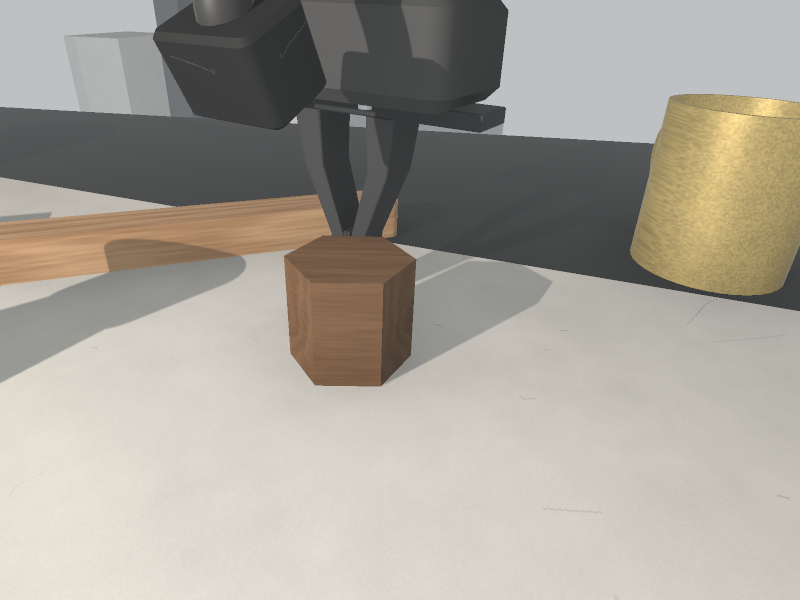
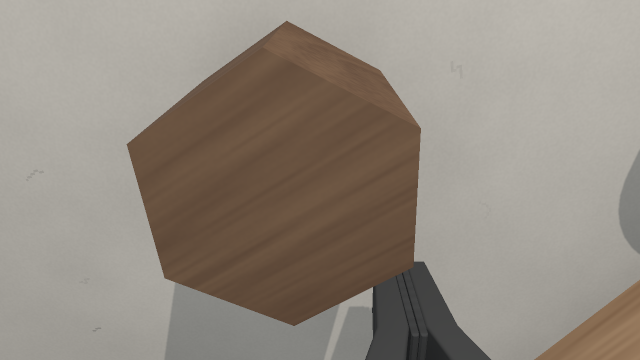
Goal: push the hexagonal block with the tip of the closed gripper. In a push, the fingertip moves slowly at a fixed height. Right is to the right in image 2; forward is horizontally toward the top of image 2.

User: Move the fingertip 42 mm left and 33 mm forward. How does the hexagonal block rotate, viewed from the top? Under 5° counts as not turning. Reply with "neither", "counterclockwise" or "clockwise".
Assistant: clockwise
